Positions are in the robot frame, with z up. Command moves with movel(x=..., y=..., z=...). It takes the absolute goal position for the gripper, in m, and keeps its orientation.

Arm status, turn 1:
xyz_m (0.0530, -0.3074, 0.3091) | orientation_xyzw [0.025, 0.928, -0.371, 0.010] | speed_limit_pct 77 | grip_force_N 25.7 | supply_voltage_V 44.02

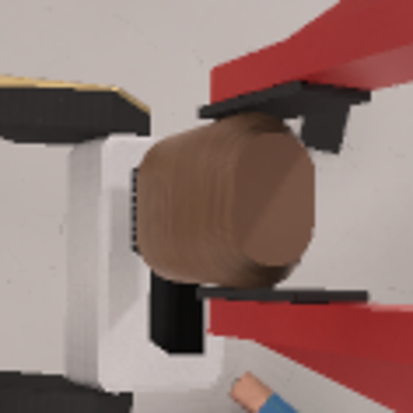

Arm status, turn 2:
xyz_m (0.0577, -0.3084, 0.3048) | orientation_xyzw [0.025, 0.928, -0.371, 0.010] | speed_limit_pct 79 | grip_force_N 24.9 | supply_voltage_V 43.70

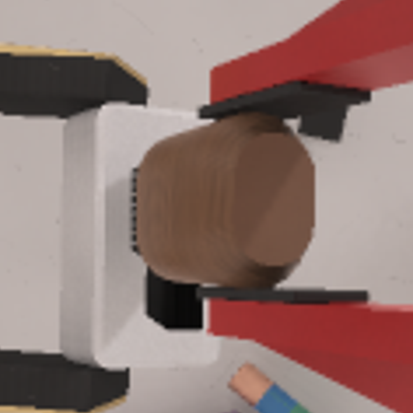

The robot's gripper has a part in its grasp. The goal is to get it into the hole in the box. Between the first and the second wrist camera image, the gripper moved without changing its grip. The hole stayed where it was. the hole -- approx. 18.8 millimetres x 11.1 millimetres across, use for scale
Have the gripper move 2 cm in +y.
movel(x=0.0577, y=-0.2884, z=0.3048)
